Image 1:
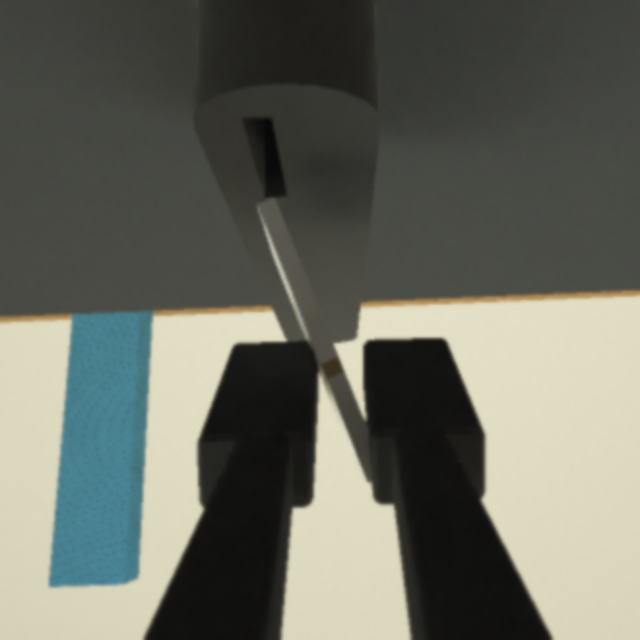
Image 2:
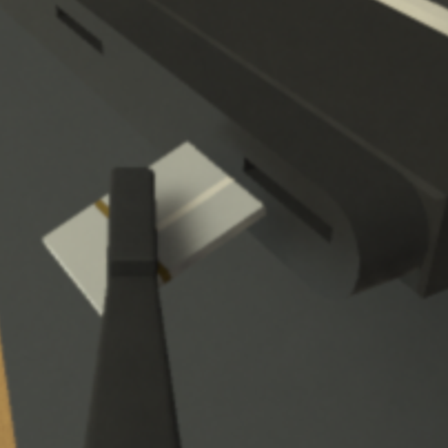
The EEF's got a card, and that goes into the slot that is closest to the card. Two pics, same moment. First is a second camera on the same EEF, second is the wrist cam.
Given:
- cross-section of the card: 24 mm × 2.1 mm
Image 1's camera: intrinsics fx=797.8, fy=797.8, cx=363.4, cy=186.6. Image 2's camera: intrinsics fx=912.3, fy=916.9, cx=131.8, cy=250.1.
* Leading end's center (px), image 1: (273, 230)
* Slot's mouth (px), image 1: (267, 162)
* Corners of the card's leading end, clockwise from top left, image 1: (256, 202), (273, 195), (287, 252), (273, 258)
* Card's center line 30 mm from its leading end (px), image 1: (366, 463)
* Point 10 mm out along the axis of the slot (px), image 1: (267, 246)
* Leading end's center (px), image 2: (225, 175)
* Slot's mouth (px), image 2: (285, 198)
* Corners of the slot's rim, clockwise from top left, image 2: (244, 156), (332, 228), (330, 244), (242, 171)
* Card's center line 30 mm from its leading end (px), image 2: (83, 272)
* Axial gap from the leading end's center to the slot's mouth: 5.0 mm
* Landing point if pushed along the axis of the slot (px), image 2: (249, 168)
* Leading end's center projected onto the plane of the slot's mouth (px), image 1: (273, 192)
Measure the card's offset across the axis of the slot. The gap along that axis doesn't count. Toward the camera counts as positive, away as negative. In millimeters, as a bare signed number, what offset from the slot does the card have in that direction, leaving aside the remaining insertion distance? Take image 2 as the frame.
-8.3
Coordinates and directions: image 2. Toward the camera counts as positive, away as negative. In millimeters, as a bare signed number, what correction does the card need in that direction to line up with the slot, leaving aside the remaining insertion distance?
8.3
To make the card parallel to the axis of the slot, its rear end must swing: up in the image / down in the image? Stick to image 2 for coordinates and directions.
Up
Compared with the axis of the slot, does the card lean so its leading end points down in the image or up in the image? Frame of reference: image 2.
Up
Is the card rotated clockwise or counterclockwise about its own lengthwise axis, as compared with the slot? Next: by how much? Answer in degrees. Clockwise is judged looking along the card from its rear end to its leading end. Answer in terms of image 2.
0°
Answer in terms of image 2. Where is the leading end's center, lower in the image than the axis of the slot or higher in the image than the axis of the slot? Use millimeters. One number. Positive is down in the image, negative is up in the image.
-6.6
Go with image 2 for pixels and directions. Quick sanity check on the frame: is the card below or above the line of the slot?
Above
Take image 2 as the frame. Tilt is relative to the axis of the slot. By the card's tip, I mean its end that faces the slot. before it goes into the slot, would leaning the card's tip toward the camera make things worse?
yes
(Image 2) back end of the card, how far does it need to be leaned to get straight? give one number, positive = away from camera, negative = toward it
-13°
